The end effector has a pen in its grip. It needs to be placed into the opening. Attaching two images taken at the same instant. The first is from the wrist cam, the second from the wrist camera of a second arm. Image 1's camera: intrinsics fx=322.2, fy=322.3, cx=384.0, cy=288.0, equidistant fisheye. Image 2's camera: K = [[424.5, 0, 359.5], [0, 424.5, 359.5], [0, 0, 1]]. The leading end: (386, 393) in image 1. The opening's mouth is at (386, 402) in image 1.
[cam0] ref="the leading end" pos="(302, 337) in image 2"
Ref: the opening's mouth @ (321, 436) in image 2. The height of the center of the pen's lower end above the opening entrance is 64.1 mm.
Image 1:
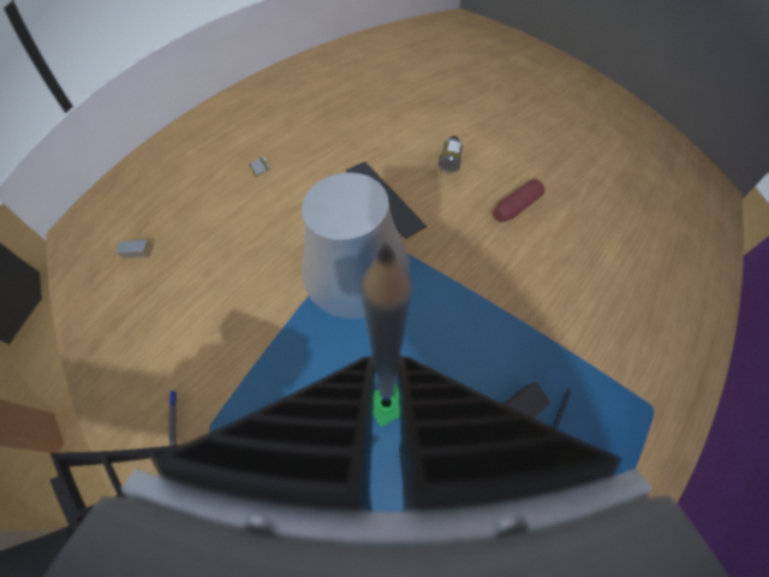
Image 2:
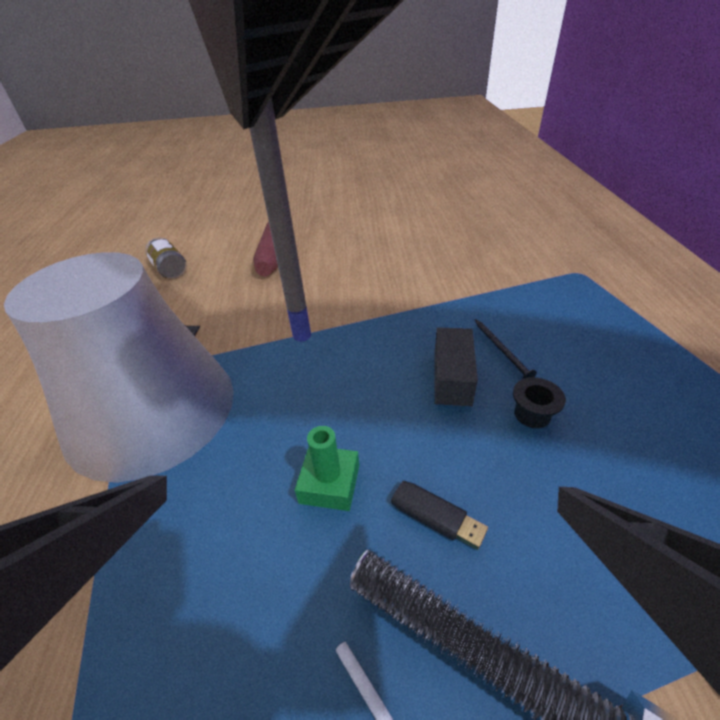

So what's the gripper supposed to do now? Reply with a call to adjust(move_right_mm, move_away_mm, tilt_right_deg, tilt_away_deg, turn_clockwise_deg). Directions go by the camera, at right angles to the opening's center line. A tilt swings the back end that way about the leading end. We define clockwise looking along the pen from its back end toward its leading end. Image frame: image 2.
adjust(0.0, 0.0, 0, 0, 0)
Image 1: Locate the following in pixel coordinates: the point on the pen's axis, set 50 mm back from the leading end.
(386, 380)
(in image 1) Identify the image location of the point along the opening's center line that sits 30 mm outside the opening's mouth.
(386, 398)
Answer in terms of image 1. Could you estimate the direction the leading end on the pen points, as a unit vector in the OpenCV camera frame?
[0.01, 0.42, 0.91]
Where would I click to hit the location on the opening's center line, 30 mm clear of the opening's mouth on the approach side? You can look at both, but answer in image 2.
(313, 396)
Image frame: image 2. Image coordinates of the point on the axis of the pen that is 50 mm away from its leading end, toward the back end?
(279, 214)
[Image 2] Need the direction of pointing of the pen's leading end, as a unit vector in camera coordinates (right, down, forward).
[0.05, 0.73, 0.68]
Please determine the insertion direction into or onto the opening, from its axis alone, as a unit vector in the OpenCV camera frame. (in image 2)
[0.05, 0.73, 0.68]
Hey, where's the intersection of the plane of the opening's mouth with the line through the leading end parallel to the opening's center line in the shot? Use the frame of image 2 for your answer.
(321, 436)
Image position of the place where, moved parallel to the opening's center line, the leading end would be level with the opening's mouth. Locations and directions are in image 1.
(386, 402)
